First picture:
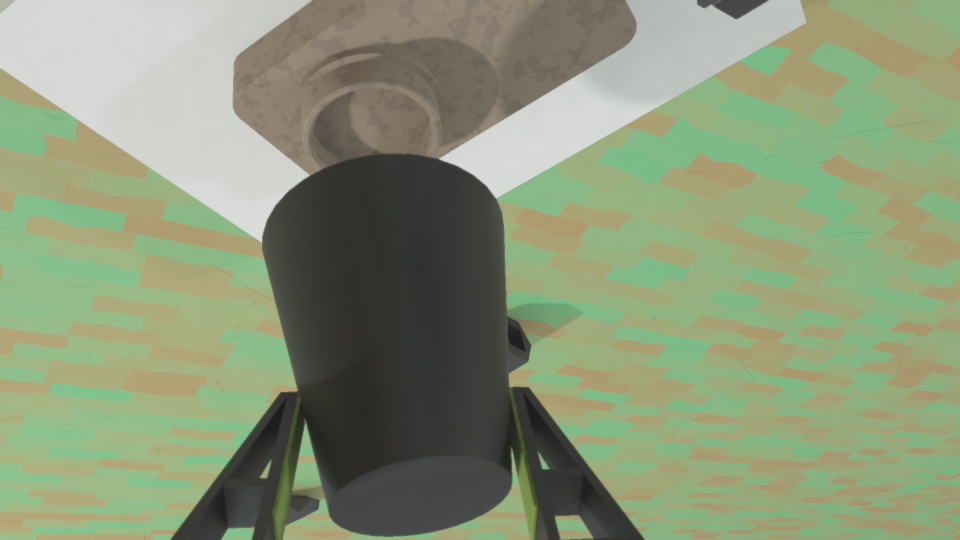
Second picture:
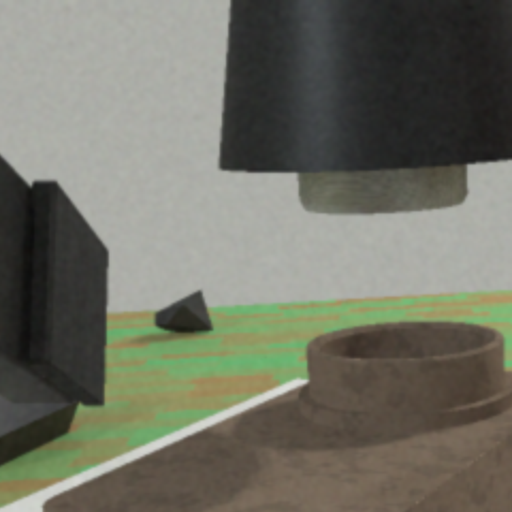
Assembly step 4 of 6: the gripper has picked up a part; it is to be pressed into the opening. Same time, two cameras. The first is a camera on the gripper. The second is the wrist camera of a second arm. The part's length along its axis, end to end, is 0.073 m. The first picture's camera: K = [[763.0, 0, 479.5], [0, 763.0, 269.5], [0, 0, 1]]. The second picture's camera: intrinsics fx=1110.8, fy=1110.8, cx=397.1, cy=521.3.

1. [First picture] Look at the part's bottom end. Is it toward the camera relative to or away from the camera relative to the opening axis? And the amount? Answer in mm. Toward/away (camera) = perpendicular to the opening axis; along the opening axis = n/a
5.9 mm away

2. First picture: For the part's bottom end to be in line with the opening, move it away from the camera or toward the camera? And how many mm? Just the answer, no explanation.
5.9 mm toward

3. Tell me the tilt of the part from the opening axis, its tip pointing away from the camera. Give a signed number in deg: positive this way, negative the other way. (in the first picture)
1
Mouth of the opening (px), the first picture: (373, 139)
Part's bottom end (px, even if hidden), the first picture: (383, 220)
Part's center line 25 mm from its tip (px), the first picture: (394, 300)
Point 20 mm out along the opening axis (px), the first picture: (381, 194)
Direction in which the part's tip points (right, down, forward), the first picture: [-0.18, -0.76, 0.62]
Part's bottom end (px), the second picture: (384, 205)
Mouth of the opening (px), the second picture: (404, 339)
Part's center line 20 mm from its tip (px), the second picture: (378, 86)
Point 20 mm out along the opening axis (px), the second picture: (399, 227)
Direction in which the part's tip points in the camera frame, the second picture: [0.05, 0.93, 0.36]
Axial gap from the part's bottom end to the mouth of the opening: 23.5 mm
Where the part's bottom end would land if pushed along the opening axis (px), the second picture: (390, 334)
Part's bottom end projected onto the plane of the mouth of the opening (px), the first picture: (374, 156)
